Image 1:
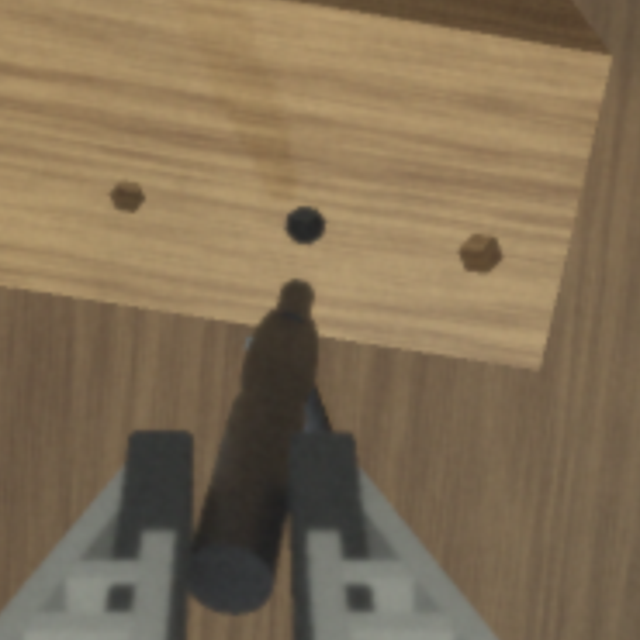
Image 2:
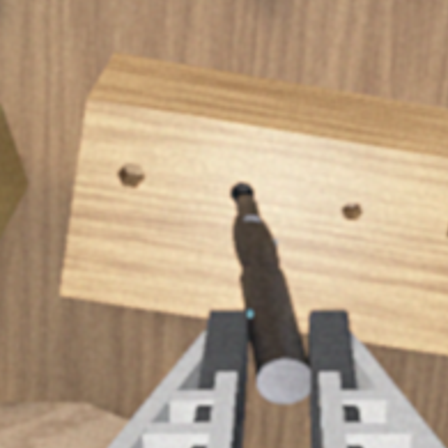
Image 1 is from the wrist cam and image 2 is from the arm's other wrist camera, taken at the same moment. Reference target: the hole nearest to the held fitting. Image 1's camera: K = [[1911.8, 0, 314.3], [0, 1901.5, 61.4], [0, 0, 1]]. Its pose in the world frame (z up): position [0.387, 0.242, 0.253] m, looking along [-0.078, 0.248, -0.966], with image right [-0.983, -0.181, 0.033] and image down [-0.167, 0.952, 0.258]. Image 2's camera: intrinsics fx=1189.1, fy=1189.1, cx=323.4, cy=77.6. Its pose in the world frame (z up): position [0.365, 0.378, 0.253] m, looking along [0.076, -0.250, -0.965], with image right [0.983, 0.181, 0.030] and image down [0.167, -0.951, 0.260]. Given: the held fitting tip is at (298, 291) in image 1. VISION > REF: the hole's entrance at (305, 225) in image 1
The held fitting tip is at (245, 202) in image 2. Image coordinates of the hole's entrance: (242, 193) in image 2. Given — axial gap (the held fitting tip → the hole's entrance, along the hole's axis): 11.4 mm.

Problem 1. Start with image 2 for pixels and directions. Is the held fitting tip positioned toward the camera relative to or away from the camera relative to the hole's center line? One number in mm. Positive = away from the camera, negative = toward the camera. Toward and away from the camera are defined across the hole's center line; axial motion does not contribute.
-2.9
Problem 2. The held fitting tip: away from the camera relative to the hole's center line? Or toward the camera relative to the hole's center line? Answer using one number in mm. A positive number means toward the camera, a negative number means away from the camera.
2.9
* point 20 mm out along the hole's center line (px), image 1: (311, 297)
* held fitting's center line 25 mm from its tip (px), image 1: (272, 397)
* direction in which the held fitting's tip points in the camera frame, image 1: [0.08, -0.25, 0.96]
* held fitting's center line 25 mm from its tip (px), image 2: (260, 268)
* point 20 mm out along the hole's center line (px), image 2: (237, 240)
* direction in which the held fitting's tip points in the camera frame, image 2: [-0.14, -0.26, 0.95]
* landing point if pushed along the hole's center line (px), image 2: (248, 177)
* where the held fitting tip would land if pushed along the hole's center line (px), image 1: (295, 250)
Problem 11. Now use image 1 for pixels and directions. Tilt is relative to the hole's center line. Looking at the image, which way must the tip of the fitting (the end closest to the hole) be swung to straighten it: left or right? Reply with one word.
left
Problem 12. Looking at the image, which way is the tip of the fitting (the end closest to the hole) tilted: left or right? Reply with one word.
right
